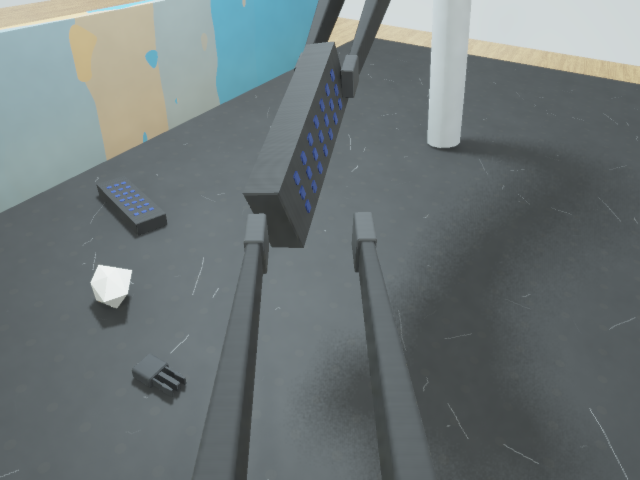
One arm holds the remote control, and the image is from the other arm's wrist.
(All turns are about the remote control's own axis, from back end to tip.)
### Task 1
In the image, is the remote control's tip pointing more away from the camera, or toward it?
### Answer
Toward
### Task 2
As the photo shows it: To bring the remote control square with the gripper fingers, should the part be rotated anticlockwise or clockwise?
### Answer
Clockwise
